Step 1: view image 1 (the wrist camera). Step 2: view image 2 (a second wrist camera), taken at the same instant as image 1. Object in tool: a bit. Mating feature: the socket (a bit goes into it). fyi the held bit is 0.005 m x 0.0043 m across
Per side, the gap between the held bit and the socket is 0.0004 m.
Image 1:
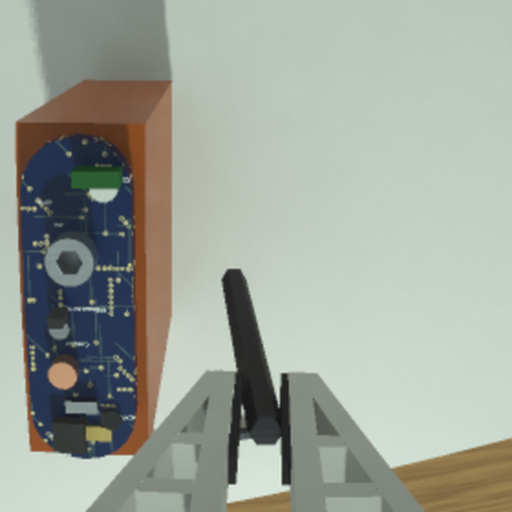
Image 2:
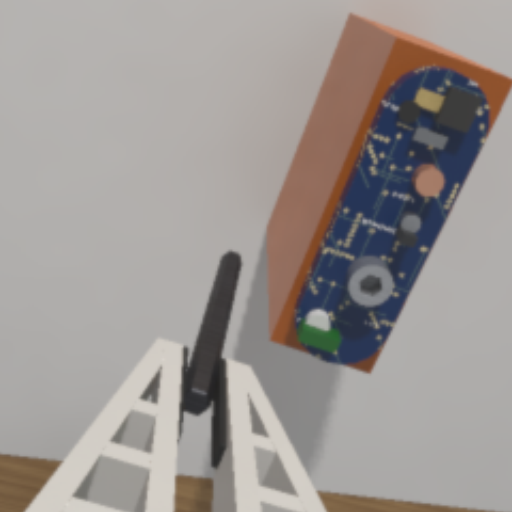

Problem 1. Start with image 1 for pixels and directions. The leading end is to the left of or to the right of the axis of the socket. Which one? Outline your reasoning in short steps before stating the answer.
Leading end at (233, 278), socket at (69, 262)
Gap along the axis ≈ 12.5 mm
Pushed straight in, it lands at (233, 261)
Its miss has a component of 158.2 px to the right
Scale that way ≈ 4.67 px/mm
Offset = 158.2 / 4.67 = 33.9 mm
So: Right
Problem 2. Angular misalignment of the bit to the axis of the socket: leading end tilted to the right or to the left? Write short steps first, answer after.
Leading end at (233, 278)
50 mm back along its center line: (254, 375)
If it were straight, that would be at (236, 375)
The difference has a component of 17.1 px to the right
At about 6.6 px/mm, that's 17.1 / 6.6 = 2.6 mm
Its tail end leans asin(2.6 / 50) = 3° that way, so its leading end points to the left
So: Left
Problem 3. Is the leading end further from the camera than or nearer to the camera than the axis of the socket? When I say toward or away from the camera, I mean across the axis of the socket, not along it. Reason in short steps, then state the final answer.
Image 1: leading end at (233, 278), socket at (69, 262)
Image 2: leading end at (231, 260), socket at (370, 286)
Let g be the gap along the axis, d the offset away from image 1's camera, and s the offset to the right in image 1
s ≈ 33.8 mm
In image 1 it looks -13.6 mm out along the axis: 0.32 g + 0.92 d - 0.24 s = -13.6
In image 2 it looks -16.1 mm out along the axis: 0.38 g - 0.51 d - 0.77 s = -16.1
Solving: g = 12.3 mm, d = -10.3 mm
So: Nearer
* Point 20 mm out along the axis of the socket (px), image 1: (52, 291)
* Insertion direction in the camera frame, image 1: [-0.03, -0.16, 0.99]
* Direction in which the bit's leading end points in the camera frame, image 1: [-0.08, -0.16, 0.98]
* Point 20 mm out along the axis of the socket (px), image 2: (382, 318)
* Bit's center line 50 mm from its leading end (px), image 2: (208, 350)
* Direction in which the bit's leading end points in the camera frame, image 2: [0.14, -0.42, 0.90]
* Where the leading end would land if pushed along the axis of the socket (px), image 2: (233, 243)
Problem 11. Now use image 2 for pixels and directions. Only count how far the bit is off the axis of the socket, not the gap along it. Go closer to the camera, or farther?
Farther.
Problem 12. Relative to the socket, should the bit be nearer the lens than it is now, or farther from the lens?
Farther
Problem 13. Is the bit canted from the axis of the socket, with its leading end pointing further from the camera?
Yes
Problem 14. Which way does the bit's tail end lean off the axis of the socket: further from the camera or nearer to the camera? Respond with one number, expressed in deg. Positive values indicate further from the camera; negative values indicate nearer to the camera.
-2
